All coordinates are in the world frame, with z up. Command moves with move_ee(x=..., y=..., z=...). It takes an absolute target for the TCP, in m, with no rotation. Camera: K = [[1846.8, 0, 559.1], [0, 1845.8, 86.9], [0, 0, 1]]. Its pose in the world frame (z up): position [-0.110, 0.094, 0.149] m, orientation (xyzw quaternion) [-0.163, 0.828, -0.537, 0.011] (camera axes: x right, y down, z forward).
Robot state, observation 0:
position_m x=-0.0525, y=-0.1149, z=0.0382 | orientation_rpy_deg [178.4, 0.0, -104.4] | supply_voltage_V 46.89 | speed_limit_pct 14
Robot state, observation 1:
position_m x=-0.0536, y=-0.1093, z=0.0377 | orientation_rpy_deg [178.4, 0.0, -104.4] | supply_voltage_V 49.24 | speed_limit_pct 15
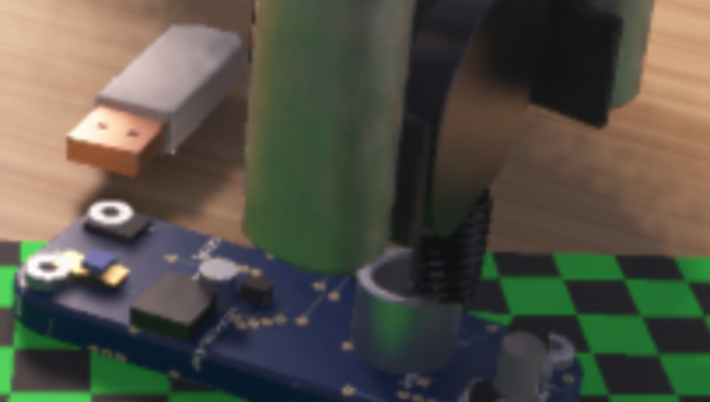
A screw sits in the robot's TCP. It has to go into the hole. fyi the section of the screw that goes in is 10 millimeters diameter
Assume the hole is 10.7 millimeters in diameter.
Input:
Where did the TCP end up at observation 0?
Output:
x=-0.0525, y=-0.1149, z=0.0382
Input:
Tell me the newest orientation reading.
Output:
[178.4, 0.0, -104.4]
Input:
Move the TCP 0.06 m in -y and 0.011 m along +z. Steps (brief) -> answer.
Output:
Now at x=-0.0536, y=-0.1093, z=0.0377
Move by x=0.0000, y=-0.0600, z=0.0110
x: -0.0536 + 0.0000 = -0.0536
y: -0.1093 - 0.0600 = -0.1693
z: 0.0377 + 0.0110 = 0.0487
Final answer: move_ee(x=-0.0536, y=-0.1693, z=0.0487)
